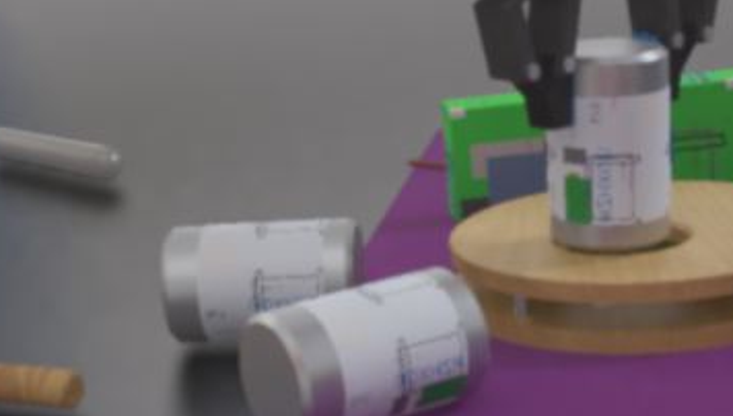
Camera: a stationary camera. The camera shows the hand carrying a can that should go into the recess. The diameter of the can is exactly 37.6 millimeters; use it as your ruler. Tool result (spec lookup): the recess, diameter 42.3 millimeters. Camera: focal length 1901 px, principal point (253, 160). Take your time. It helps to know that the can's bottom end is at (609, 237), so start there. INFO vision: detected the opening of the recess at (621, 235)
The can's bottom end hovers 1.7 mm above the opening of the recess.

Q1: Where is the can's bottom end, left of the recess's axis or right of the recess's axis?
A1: left
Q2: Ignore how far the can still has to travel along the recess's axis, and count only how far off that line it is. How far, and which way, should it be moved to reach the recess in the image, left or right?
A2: 4 mm right
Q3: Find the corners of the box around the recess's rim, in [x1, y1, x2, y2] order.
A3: [555, 218, 689, 254]
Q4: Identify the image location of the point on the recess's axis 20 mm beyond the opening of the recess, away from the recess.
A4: (618, 175)
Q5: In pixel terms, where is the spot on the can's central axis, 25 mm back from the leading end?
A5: (608, 160)
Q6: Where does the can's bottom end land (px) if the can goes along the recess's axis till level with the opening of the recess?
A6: (610, 242)
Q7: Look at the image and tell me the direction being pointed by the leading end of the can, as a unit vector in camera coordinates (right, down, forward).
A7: [0.06, 0.97, 0.22]
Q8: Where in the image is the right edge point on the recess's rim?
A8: (689, 232)
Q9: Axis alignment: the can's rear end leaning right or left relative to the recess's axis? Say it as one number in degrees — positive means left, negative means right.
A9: -2
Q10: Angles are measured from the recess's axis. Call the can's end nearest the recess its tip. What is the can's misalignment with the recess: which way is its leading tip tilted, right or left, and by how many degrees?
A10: Left, 2 degrees
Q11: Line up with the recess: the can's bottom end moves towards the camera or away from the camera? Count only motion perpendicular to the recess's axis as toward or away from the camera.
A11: away
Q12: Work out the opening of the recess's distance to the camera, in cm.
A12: 62.1 cm
